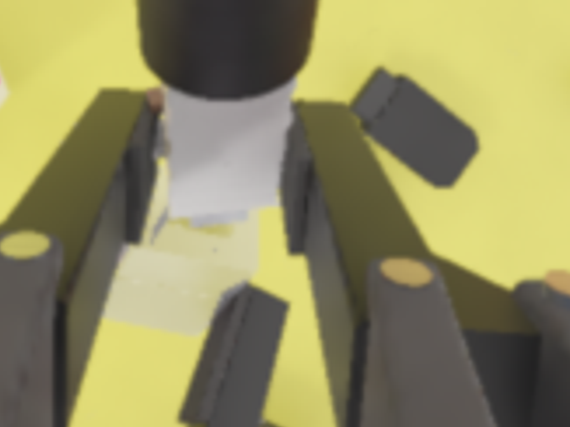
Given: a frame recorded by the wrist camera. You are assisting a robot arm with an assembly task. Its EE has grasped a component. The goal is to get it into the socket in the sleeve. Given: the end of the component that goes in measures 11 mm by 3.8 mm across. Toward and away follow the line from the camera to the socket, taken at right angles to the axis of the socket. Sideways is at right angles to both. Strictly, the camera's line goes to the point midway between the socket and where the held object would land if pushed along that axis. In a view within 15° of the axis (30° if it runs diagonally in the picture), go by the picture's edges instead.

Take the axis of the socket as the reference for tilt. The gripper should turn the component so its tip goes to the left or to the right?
So the tip goes to the left.
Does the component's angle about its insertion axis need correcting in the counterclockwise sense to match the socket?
No.
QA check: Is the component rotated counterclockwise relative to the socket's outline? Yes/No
Yes
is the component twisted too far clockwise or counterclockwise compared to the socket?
counterclockwise
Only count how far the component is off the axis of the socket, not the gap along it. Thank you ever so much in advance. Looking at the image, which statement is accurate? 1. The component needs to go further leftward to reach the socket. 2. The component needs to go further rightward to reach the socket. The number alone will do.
1
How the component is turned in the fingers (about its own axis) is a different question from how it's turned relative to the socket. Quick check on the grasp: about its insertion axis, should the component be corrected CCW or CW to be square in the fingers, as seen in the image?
CW
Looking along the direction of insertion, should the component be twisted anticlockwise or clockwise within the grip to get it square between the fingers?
clockwise
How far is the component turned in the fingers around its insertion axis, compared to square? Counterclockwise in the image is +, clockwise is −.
11.4°
